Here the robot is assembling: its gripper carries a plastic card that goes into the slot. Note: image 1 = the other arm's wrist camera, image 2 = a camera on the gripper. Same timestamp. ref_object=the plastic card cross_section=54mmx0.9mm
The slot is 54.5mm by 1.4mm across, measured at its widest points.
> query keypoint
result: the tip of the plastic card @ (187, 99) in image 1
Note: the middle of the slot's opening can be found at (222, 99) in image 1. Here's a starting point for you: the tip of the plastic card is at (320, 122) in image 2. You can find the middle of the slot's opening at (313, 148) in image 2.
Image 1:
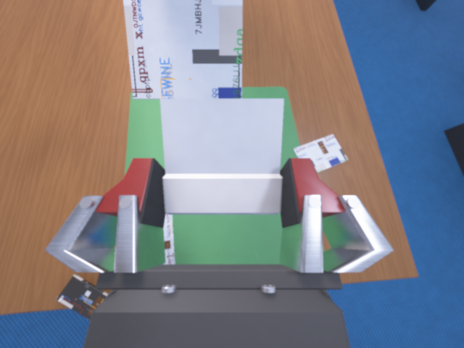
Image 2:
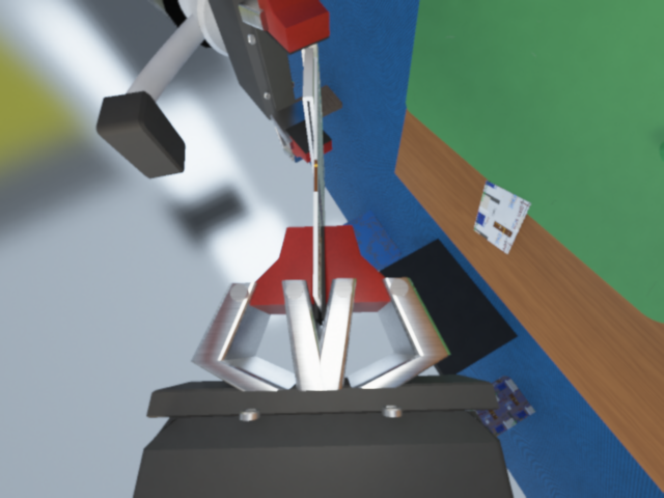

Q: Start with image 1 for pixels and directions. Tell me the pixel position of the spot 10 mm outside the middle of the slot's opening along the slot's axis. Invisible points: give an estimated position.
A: (222, 77)

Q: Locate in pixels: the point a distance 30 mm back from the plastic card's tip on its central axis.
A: (184, 31)

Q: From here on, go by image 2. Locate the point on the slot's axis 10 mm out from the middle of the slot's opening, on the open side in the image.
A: (313, 163)

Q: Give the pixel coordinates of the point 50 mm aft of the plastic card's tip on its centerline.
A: (321, 215)

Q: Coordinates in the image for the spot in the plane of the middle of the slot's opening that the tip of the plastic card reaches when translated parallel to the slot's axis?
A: (320, 119)

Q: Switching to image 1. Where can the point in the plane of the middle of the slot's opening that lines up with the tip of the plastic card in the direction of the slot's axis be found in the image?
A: (187, 102)

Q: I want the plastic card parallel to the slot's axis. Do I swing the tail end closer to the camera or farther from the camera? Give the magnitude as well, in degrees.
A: 0°

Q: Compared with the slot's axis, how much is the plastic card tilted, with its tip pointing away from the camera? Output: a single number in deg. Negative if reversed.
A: 0

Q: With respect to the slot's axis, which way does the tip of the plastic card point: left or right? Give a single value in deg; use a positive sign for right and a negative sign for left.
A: 0

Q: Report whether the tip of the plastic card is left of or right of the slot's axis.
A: Left

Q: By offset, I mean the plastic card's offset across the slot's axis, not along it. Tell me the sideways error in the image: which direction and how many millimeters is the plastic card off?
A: Left, 17 mm

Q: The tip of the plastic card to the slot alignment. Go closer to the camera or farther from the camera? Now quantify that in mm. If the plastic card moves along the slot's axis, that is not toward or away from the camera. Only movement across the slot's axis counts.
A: Closer, 7 mm

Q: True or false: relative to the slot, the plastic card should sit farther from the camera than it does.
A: False

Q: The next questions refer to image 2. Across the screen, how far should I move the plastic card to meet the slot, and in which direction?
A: 3 mm to the left

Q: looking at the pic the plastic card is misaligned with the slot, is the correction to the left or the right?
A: to the left

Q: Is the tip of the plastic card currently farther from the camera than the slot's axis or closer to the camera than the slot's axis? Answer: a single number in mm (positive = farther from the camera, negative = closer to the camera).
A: -18

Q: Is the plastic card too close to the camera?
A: Yes.
